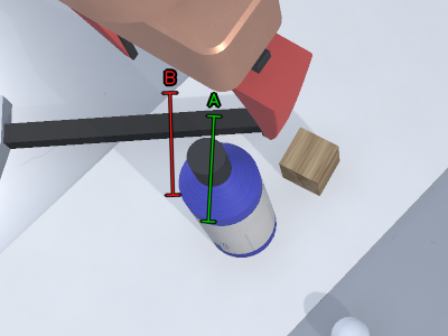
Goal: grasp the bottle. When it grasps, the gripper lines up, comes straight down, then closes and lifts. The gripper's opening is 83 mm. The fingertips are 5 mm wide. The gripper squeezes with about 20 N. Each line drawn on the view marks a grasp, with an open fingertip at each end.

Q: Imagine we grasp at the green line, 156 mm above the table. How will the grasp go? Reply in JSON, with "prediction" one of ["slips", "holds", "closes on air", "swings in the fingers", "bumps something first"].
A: {"prediction": "holds"}
